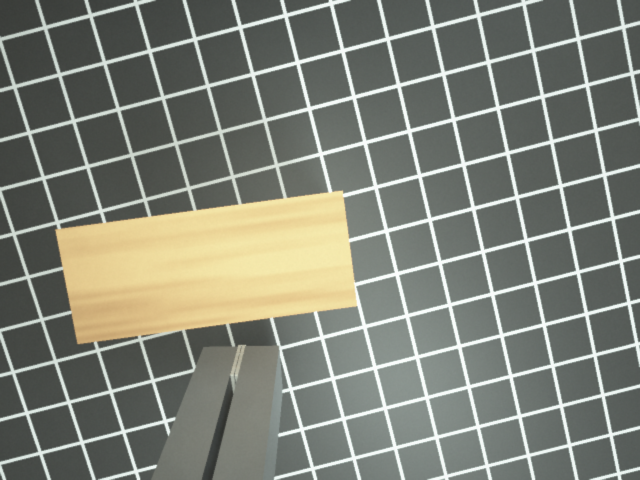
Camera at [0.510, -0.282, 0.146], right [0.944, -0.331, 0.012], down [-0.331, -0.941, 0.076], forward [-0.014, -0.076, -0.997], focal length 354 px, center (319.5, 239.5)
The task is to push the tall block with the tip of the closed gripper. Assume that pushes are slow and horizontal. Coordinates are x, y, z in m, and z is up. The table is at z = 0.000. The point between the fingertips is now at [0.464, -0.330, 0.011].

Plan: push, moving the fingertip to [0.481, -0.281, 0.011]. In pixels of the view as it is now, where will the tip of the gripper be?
[244, 237]

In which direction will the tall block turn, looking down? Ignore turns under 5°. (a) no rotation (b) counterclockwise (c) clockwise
c

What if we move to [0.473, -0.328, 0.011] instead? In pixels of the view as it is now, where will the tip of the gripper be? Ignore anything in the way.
[266, 355]
